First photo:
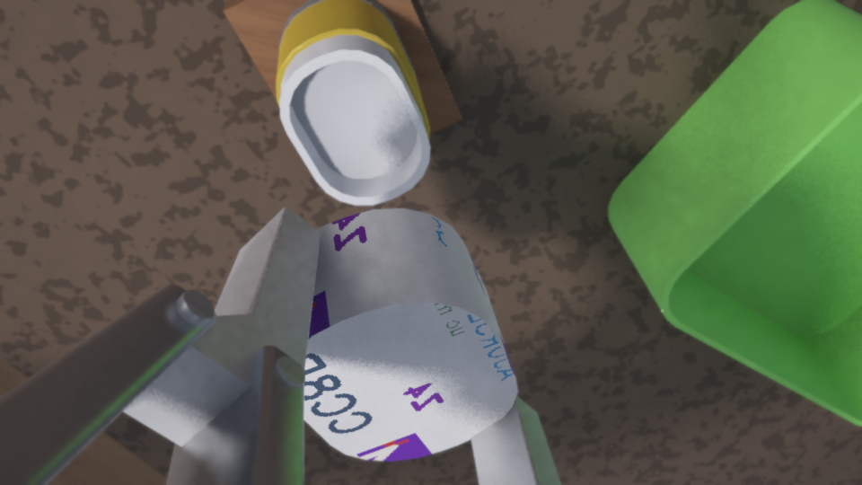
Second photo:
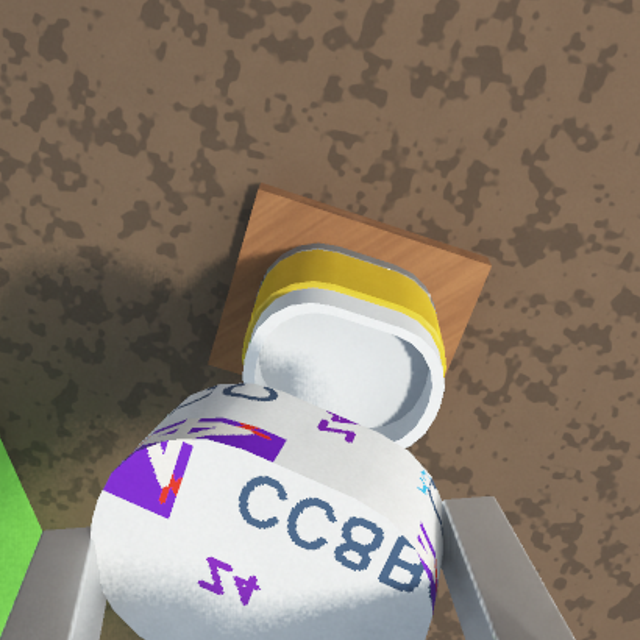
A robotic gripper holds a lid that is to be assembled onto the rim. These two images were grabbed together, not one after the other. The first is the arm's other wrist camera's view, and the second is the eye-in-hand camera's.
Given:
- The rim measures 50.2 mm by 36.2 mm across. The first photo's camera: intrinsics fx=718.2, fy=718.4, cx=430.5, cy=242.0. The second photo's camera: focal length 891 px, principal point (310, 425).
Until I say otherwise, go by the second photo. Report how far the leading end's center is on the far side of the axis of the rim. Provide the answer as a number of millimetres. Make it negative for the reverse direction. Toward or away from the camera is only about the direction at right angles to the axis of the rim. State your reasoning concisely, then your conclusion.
The second photo: leading end at (292, 508), rim at (343, 382)
The first photo: leading end at (387, 299), rim at (357, 133)
Let g be the gap along the axis, d the offset away from the second photo's camera, and s the offset to the right in the second photo
s ≈ -8.9 mm
In the second photo it looks 23.3 mm out along the axis: 0.4 g + 0.91 d + 0.05 s = 23.3
In the first photo it looks 37.2 mm out along the axis: 0.45 g - 0.51 d - 0.73 s = 37.2
Solving: g = 65.3 mm, d = -2.6 mm
=> -2.6
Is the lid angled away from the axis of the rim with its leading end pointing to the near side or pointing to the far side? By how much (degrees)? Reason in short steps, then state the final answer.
Leading end at (292, 508)
20 mm back along its center line: (262, 565)
If it were straight, that would be at (284, 573)
The difference has a component of 4.7 px to the near side
At about 5.02 px/mm, that's 4.7 / 5.02 = 0.9 mm
Its tail end leans asin(0.9 / 20) = 3° that way, so its leading end points to the far side
=> 3° to the far side
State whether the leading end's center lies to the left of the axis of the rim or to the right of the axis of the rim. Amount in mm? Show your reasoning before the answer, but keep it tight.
Leading end at (292, 508), rim at (343, 382)
Gap along the axis ≈ 64.8 mm
Pushed straight on, it lands at (308, 369)
Its miss has a component of 35.6 px left
Scale that way ≈ 4.02 px/mm
Offset = 35.6 / 4.02 = 8.9 mm
=> 8.9 mm left
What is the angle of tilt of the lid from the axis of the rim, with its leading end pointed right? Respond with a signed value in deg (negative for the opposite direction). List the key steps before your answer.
Leading end at (292, 508)
20 mm back along its center line: (262, 565)
If it were straight, that would be at (284, 573)
The difference has a component of 22.3 px left
At about 6.12 px/mm, that's 22.3 / 6.12 = 3.6 mm
Its tail end leans asin(3.6 / 20) = 10° that way, so its leading end points right
=> 10
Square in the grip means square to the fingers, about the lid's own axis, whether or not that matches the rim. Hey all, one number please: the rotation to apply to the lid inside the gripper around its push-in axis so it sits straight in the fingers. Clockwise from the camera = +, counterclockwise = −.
-23°
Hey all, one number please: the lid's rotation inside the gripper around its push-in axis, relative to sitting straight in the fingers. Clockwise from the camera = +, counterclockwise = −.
23°
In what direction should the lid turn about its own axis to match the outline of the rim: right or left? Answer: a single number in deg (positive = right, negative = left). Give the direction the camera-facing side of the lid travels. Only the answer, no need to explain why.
-2
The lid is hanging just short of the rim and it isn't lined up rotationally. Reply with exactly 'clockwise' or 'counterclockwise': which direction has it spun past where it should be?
clockwise
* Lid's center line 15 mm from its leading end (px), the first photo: (398, 353)
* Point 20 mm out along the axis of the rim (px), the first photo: (361, 167)
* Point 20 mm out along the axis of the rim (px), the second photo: (342, 417)
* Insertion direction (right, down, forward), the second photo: [0.04, -0.45, 0.89]
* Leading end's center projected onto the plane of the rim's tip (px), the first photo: (369, 159)
